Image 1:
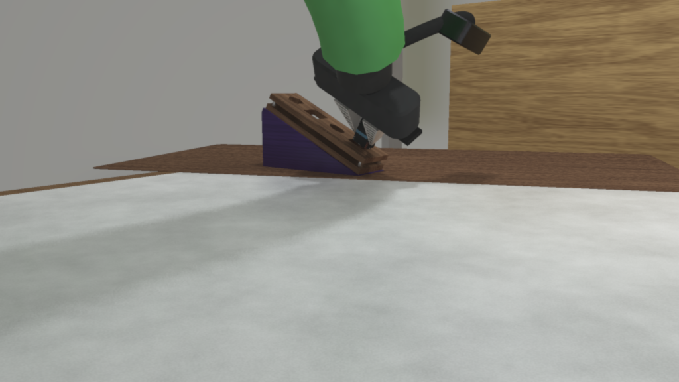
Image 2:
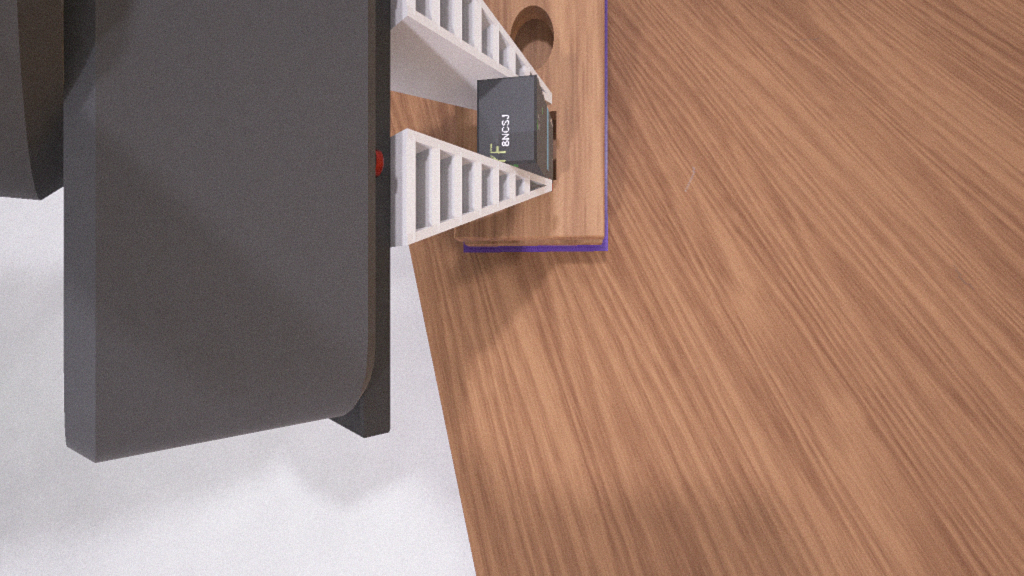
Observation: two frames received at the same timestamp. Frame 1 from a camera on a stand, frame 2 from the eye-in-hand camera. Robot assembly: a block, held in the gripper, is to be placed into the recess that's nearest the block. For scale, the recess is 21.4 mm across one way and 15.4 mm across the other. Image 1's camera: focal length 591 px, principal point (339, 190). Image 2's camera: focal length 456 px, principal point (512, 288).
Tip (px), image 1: (362, 143)
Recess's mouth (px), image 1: (358, 143)
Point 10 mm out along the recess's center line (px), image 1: (362, 135)
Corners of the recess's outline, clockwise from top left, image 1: (347, 139), (355, 138), (370, 147), (362, 149)
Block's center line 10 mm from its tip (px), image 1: (366, 136)
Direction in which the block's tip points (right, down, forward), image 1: [-0.35, 0.81, 0.48]
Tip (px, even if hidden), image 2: (529, 159)
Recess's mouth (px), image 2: (531, 146)
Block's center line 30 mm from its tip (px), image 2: (508, 124)
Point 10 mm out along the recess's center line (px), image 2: (527, 134)
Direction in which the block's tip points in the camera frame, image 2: [0.20, 0.00, 0.98]
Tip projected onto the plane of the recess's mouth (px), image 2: (530, 161)
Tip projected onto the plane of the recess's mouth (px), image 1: (361, 145)
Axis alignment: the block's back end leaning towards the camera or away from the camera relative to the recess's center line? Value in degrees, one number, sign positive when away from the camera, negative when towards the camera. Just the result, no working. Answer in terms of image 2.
-1.0
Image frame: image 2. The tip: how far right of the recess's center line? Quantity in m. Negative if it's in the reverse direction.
-0.002
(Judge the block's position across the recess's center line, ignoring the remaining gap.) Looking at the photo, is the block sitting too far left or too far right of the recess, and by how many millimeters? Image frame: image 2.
Too far left, 2 mm
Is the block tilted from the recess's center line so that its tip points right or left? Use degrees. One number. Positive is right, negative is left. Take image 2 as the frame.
3.6
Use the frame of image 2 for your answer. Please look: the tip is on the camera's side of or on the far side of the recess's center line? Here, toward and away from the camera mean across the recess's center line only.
Camera's side
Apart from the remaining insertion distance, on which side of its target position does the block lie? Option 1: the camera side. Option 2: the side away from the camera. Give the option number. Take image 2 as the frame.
1
